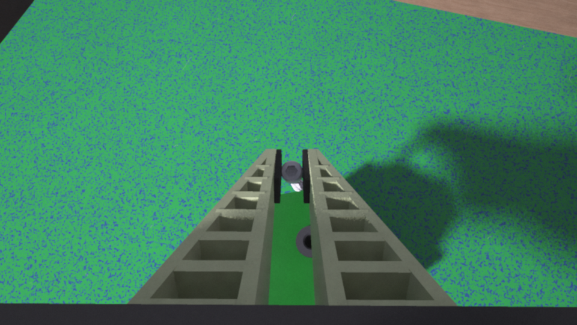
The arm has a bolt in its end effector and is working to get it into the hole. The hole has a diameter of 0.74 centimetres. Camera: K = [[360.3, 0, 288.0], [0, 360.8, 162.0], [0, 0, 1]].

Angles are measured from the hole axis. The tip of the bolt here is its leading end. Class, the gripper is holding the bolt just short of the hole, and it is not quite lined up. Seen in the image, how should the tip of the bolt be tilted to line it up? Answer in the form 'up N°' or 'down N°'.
down 11°
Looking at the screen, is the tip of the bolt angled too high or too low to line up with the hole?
Too high
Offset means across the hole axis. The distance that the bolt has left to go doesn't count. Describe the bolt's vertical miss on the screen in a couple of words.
Too far up
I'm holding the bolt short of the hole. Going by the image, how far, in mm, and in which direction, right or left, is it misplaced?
6.6 mm, left
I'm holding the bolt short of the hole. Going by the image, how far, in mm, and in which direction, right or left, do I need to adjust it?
6.6 mm, right
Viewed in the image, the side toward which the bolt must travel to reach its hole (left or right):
Right
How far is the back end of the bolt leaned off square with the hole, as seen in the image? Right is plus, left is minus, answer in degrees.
-3°
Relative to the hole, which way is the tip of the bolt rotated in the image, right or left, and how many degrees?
Right, 3 degrees
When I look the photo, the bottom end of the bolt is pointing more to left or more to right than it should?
right
